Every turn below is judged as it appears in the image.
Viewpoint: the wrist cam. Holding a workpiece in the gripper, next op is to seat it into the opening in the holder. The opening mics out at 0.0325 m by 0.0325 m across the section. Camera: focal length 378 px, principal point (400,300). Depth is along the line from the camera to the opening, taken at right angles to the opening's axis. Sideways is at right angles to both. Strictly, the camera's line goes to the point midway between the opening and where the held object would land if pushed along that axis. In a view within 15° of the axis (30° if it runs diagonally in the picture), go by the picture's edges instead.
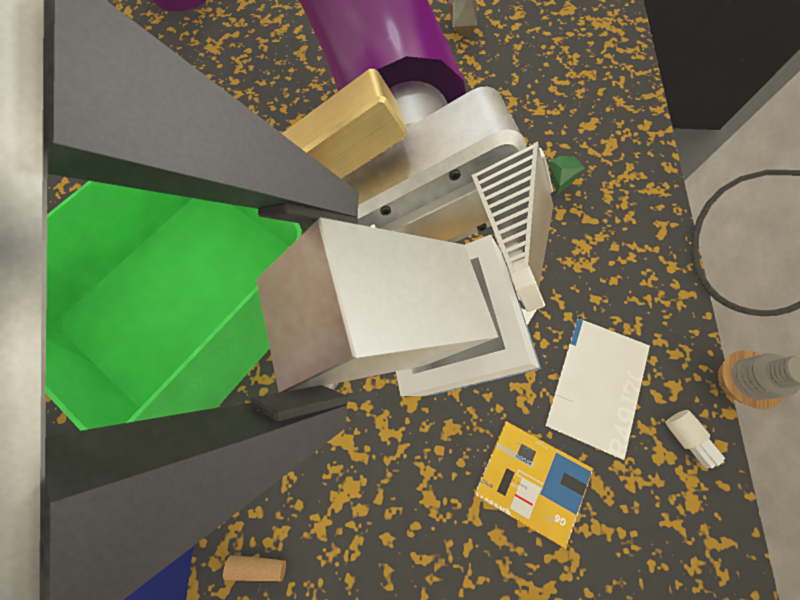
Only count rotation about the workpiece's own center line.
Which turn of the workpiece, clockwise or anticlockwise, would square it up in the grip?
Clockwise
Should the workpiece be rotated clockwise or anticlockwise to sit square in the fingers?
Clockwise
